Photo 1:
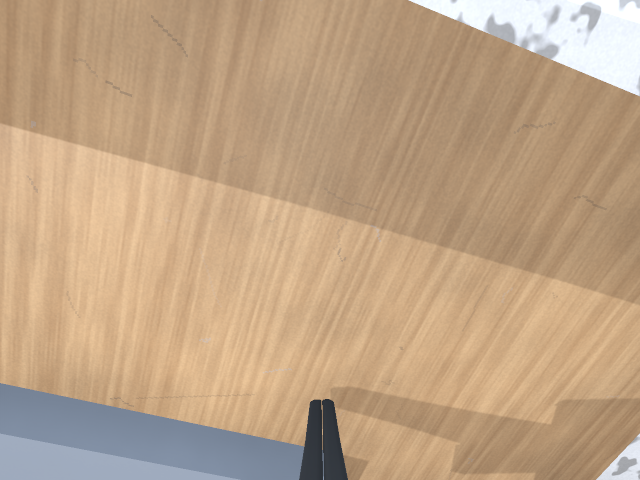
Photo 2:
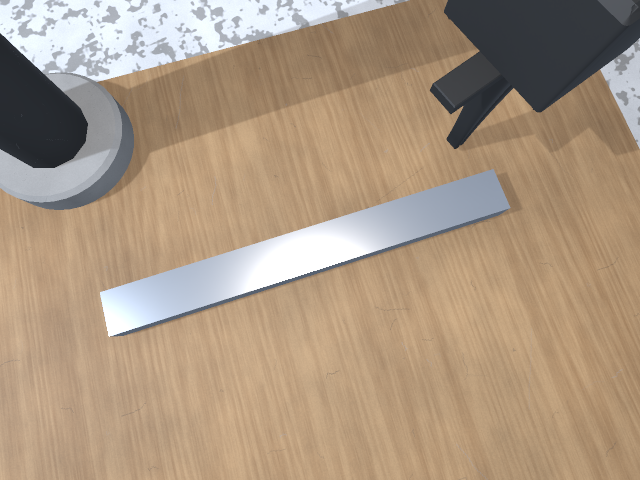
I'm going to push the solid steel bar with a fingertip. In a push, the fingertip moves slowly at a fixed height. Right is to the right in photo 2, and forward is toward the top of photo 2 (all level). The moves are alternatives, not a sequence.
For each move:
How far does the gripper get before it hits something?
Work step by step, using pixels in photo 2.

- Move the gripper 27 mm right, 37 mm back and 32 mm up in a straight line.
Path of the gripper's tip: [454, 141] to [524, 176]
Height above the table: 7 mm to 39 mm
Nothing is in the way.
Answer: All the way

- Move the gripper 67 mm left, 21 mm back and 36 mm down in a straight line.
Path of the gripper's tip: [454, 141] to [349, 189]
Height above the table: 7 mm to -29 mm
After 16 mm, a finger hits the table at [433, 156].
Answer: About 16 mm

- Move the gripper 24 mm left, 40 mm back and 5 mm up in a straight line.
Path of the gripper's tip: [454, 141] to [422, 198]
Height above the table: 7 mm to 12 mm
After 36 mm, a finger hits the solid steel bar at [433, 188].
Answer: About 36 mm

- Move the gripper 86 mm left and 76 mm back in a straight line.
Path of the gripper's tip: [454, 141] to [325, 255]
Height above the table: 7 mm to 7 mm
After 56 mm, a finger hits the solid steel bar at [395, 200].
Answer: About 56 mm
